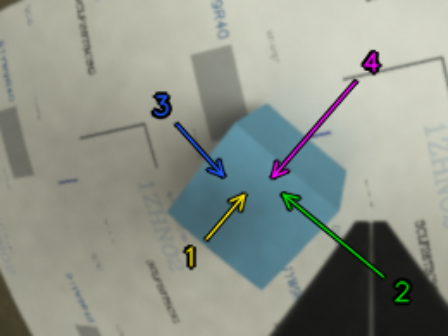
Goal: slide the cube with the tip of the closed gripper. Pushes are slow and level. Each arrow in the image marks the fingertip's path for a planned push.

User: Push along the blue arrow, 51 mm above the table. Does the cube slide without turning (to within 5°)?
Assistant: Yes
